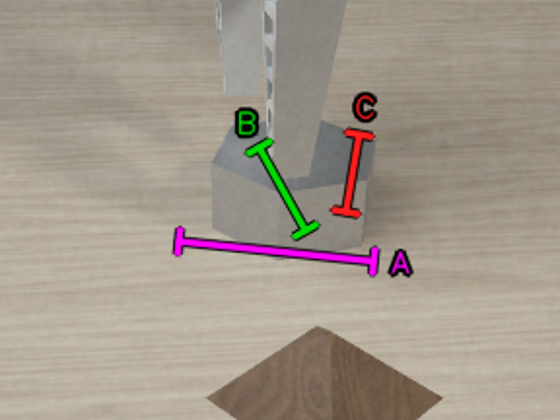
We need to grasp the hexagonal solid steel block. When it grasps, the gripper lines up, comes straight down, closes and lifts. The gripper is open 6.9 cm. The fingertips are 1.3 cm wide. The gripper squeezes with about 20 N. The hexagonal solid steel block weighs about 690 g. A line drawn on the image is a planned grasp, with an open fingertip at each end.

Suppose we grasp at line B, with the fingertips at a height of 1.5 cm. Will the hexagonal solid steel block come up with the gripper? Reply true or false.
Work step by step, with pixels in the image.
Open fingertips: (259, 147) and (305, 230)
Way in: clear.
The fingers overlap it by 1.4 cm from their tips.
Width at the pads: 5.9 cm
Once gripped, the pads press on it about 5° from head-on.
Weight: about 690 g
Center of mass: (294, 184), 0.6 cm horizontally from the middle of where it's gripped
The pads can hold that.
Answer: true
